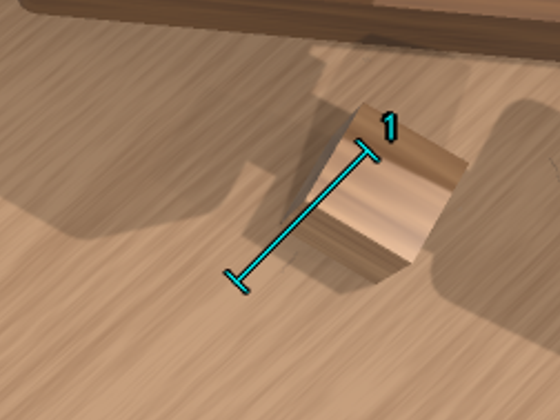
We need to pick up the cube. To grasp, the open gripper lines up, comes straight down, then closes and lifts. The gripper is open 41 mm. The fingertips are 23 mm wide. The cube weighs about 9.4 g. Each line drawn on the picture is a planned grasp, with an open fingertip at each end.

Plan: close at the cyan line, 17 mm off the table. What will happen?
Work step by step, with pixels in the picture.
Open fingertips: (236, 281) and (367, 150)
Way in: a finger hits the cube at (354, 116).
Answer: A finger hits the cube on the way in.
